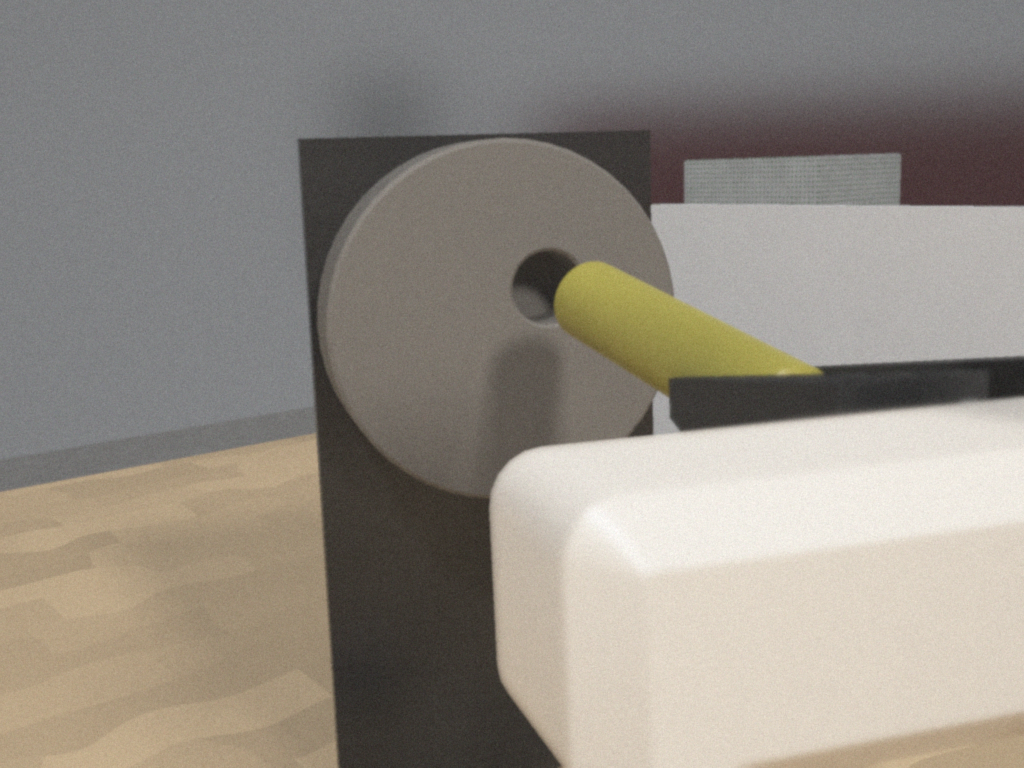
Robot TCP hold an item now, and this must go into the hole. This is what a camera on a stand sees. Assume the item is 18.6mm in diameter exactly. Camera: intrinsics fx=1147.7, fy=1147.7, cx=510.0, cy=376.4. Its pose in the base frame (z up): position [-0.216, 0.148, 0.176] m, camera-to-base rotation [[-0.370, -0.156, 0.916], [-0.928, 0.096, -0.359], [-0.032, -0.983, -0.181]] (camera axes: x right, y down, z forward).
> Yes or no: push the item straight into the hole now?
No. Swing the item's tail end 7° toward the top of the picture and 12° toward the viewer, pivoting on its tip. Then push it straight in.
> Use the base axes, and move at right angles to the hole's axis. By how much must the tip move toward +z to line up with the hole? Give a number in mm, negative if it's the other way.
-0.1
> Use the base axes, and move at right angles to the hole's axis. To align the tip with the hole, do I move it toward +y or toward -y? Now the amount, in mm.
+y, 0.1 mm
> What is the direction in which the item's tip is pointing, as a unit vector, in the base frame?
[0.98, 0.07, 0.19]
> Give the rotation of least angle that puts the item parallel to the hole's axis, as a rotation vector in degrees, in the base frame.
[1, 11, -9]
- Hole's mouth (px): x=548, y=288
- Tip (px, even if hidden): x=586, y=298
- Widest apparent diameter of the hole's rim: 74 px
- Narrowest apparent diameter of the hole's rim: 69 px
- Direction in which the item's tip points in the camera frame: [-0.43, -0.33, 0.84]
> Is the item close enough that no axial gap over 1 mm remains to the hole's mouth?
No
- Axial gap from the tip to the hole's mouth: 27.9 mm
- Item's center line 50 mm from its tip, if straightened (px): x=676, y=324
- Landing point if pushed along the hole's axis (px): x=549, y=287
